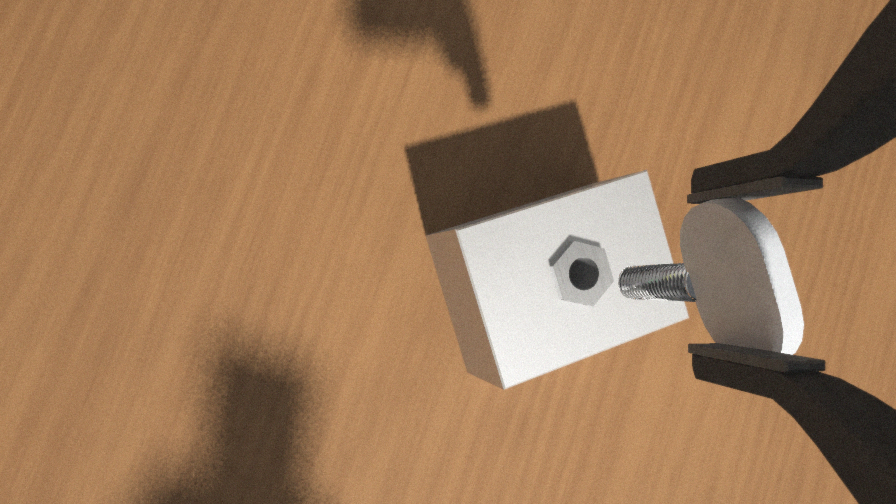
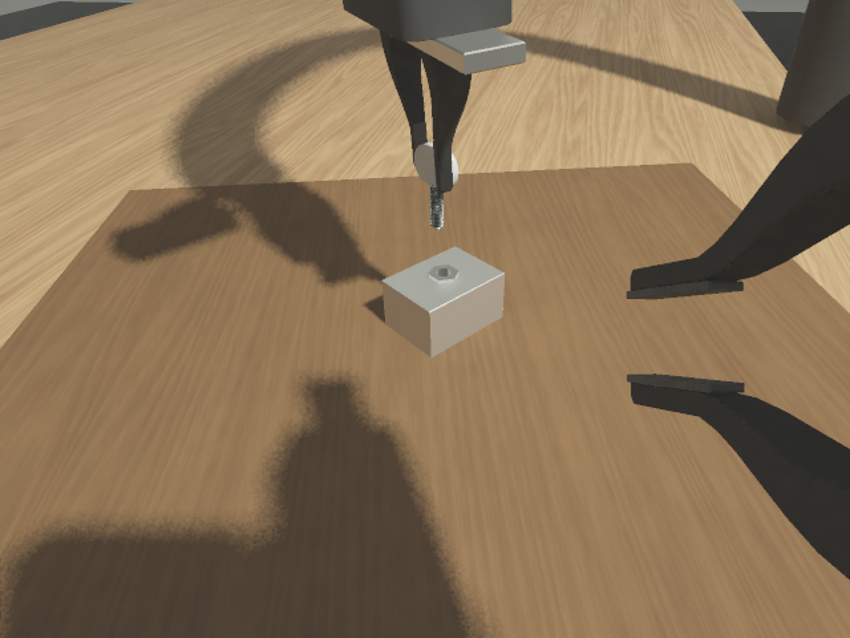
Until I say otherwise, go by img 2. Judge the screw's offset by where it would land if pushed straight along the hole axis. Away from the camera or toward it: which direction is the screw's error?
Toward the camera.
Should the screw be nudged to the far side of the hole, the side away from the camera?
Yes
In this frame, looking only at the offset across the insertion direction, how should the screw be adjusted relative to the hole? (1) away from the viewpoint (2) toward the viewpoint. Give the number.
1
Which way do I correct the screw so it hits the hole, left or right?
right
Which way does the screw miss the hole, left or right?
left
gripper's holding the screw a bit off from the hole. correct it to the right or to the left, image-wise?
to the right
